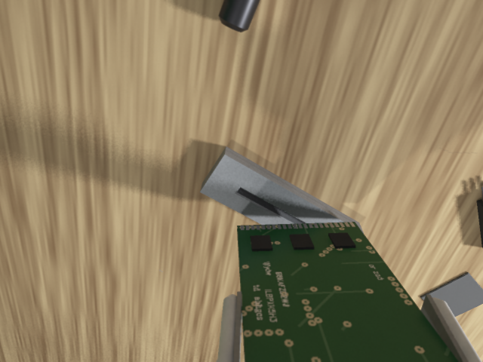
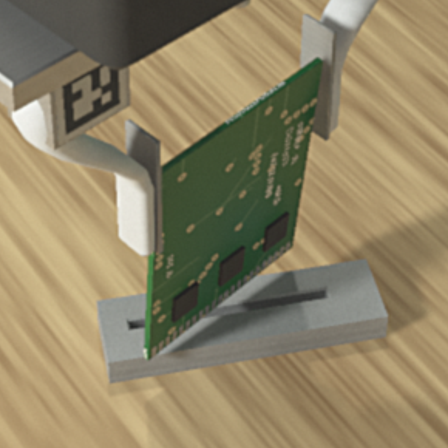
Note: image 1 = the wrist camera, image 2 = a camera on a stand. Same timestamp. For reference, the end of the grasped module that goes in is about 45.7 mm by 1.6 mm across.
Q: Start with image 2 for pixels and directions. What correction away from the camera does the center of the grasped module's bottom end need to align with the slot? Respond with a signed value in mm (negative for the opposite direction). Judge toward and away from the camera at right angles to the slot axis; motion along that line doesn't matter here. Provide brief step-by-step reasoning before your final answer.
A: Image 2: leading end at [220, 300], slot at [229, 308]
Image 1: leading end at [295, 225], slot at [288, 217]
Let g be the gap along the axis, d the offset away from image 2's camera, and s the offset to the right in image 2
s ≈ -2.1 mm
In image 2 it looks 1.7 mm out along the axis: 0.67 g + 0.74 d = 1.7
In image 1 it looks 2.4 mm across the axis (right is positive): -0.81 d - 0.58 s = 2.4
Solving: g = 4.1 mm, d = -1.5 mm
Answer: 1.5
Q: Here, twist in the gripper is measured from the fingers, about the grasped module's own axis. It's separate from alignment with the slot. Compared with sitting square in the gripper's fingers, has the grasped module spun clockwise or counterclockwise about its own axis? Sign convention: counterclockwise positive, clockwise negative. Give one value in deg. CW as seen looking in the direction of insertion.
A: 0
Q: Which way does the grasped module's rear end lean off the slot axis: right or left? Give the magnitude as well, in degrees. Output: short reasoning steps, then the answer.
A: Leading end at [220, 300]
50 mm back along its center line: [235, 166]
If it were straight, that would be at [222, 137]
The difference has a component of 13.1 px right
At about 4.83 px/mm, that's 13.1 / 4.83 = 2.7 mm
Its rear end leans asin(2.7 / 50) = 3° that way, so its leading end points left
Answer: 3° right
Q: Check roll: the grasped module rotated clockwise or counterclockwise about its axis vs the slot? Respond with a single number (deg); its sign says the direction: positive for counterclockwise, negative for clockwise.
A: 32
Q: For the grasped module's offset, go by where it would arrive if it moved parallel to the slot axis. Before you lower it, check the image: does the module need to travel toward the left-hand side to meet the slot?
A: No
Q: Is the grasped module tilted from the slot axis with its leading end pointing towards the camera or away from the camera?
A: Away
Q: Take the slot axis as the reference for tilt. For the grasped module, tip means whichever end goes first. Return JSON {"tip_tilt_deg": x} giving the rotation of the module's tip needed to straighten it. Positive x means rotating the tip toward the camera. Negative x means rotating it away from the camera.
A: {"tip_tilt_deg": 9}
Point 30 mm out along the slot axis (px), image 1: [296, 272]
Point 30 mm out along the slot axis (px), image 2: [231, 215]
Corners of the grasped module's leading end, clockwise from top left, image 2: [144, 355], [286, 244], [291, 248], [149, 360]
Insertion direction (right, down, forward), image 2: [-0.06, 0.78, 0.62]
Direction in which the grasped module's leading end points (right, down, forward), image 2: [-0.12, 0.67, 0.74]
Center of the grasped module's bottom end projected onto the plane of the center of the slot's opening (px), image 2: [220, 312]
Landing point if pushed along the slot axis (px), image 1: [294, 218]
